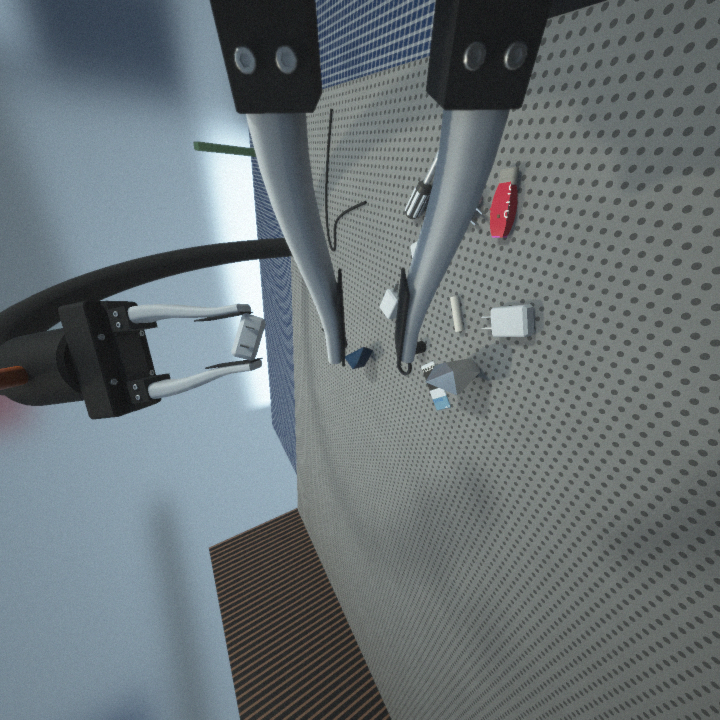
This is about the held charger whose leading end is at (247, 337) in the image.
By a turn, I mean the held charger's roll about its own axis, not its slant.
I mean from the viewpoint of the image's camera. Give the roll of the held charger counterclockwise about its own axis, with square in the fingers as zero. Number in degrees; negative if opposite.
-26
